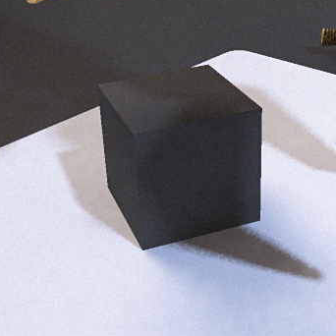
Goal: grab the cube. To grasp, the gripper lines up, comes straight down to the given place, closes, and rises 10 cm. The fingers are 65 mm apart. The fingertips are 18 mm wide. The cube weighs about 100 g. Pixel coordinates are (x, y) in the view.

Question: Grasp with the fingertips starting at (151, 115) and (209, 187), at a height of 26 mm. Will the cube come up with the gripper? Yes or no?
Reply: Yes
